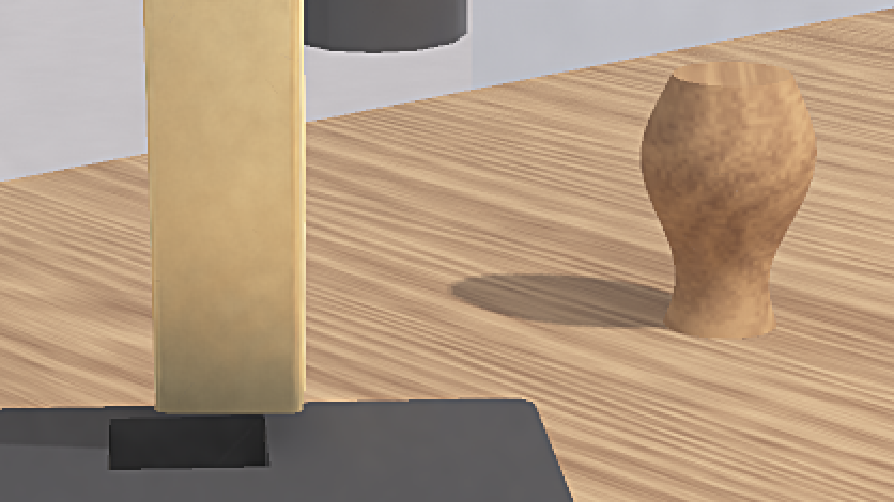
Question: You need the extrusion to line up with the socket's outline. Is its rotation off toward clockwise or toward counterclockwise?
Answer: It's off toward clockwise.
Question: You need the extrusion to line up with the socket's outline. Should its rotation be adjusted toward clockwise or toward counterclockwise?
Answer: It should be adjusted toward counterclockwise.
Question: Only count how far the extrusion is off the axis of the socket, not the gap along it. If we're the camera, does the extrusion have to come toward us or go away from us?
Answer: toward us
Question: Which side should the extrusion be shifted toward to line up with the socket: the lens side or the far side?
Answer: the lens side
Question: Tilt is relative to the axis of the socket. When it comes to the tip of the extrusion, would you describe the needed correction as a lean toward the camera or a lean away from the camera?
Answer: Toward
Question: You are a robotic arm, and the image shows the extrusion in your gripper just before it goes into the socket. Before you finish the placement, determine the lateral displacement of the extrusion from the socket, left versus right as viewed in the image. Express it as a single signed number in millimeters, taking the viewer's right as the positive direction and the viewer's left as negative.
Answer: +6 mm
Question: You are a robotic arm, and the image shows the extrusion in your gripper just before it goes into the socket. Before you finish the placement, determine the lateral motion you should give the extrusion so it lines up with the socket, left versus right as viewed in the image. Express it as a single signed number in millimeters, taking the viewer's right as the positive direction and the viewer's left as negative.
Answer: -6 mm
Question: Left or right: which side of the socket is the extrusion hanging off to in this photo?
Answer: right
